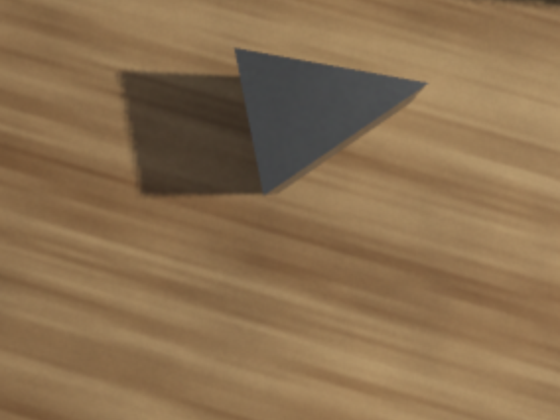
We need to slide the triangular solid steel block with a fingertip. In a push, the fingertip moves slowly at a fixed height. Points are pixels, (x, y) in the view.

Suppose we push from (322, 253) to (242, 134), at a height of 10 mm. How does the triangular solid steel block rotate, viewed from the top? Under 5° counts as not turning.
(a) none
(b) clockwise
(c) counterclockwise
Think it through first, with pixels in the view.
In the view, it goes mostly up.
The center of mass is at (311, 117). Projected to the push's height, it's at (312, 121).
The push's line passes left of the center of mass.
Pushing up, left of the center of mass, turns it clockwise.
Answer: b
